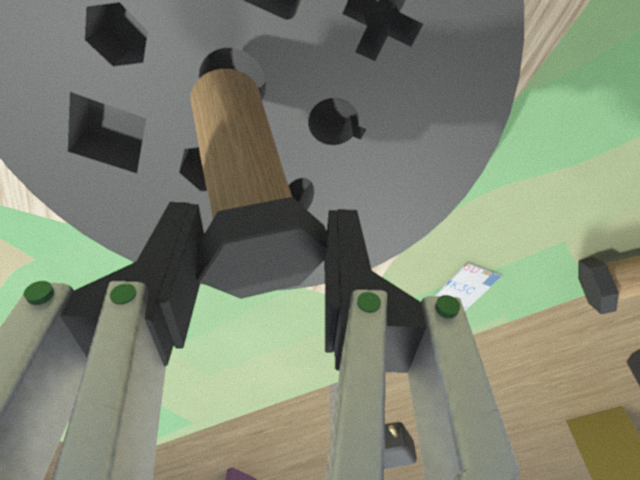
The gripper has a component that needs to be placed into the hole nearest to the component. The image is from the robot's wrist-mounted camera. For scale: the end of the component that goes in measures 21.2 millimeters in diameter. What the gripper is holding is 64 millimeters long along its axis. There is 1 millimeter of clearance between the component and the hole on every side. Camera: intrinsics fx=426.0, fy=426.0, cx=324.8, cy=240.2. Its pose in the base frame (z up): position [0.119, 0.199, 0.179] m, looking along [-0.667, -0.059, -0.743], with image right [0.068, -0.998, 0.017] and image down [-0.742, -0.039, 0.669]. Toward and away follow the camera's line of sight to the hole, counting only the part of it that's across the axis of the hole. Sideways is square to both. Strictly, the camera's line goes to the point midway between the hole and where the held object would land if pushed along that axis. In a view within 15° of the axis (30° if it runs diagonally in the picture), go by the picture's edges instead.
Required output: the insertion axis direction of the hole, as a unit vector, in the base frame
[0.00, 0.00, -1.00]

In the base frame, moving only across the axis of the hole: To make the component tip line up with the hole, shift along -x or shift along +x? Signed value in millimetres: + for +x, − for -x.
-2.8

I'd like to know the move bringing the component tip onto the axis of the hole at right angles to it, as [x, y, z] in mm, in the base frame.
[-2.8, 0.1, 0.0]

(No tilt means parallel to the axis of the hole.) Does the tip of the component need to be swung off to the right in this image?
Yes.

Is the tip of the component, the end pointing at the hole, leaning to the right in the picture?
No

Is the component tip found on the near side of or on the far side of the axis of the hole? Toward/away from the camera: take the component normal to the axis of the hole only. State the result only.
near side

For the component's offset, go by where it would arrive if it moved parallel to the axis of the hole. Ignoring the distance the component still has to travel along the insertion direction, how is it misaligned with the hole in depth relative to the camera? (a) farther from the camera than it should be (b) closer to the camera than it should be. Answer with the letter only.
b

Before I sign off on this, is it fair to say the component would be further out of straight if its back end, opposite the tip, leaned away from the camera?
Yes

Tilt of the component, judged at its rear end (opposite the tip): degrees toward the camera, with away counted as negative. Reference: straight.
-8°

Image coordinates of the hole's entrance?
(232, 82)

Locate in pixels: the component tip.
(224, 94)

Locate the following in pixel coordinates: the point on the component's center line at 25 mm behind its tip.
(238, 151)

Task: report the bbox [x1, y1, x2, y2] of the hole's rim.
[198, 47, 266, 113]

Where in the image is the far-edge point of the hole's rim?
(222, 110)

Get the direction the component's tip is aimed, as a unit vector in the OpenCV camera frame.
[-0.28, -0.82, 0.49]

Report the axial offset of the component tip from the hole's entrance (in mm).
16.9 mm

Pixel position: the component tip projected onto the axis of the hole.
(225, 103)

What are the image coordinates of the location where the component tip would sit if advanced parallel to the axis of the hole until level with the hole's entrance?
(232, 74)
